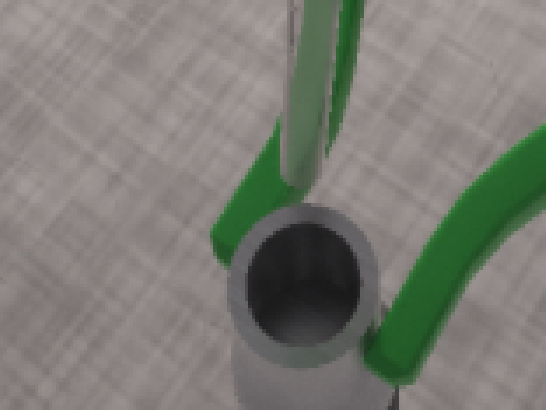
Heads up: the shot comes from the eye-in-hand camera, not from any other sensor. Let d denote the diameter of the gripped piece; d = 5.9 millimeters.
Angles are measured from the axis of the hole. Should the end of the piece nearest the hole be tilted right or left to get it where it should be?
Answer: right
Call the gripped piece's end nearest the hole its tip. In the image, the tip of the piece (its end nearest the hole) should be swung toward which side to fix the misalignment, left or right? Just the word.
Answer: right
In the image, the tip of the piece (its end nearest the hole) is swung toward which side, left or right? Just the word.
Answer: left
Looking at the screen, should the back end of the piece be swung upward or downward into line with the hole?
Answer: downward
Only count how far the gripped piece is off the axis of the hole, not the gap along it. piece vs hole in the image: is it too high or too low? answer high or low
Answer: high
